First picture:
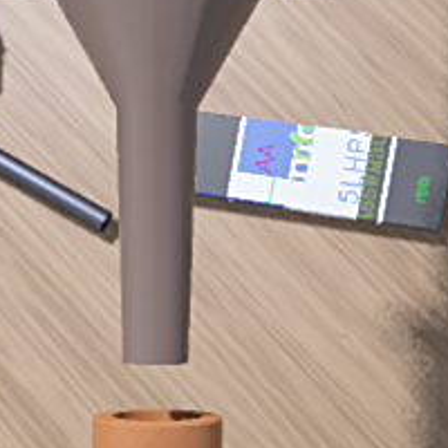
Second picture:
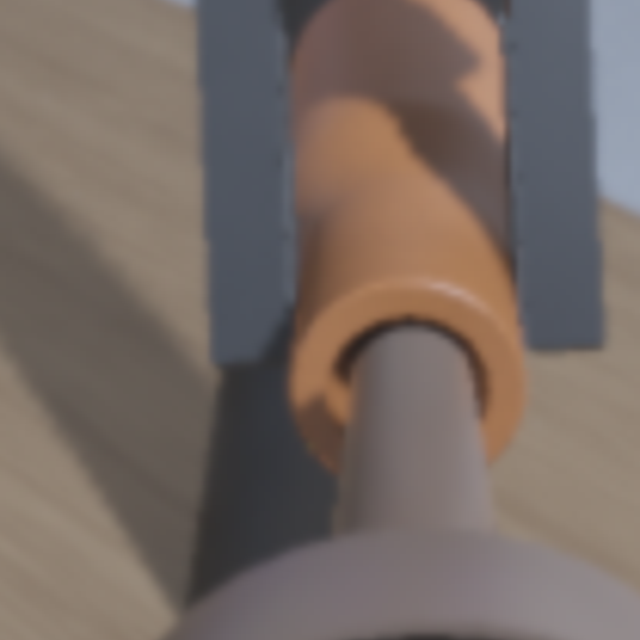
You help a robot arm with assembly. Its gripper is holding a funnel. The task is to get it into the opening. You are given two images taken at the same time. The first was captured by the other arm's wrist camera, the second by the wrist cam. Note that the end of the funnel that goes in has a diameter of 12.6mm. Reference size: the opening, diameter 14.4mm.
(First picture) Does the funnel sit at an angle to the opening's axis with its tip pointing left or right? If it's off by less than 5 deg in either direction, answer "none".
none
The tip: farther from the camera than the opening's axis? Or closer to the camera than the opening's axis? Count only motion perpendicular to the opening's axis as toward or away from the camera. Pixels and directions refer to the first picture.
closer
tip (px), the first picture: [155, 363]
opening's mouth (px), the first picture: [157, 415]
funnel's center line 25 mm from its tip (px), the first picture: [156, 200]
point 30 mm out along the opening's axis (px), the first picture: [158, 225]
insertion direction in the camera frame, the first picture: [-0.01, 1.00, -0.03]
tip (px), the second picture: [411, 385]
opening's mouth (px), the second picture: [408, 391]
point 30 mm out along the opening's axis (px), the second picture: [412, 557]
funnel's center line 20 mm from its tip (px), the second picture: [414, 494]
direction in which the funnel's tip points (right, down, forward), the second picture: [-0.01, -0.29, 0.96]
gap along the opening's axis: 8 mm
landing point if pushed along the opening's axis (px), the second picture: [410, 345]
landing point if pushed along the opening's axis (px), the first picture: [155, 418]
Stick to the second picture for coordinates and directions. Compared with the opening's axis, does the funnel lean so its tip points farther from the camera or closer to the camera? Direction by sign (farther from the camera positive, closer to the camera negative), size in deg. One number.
0
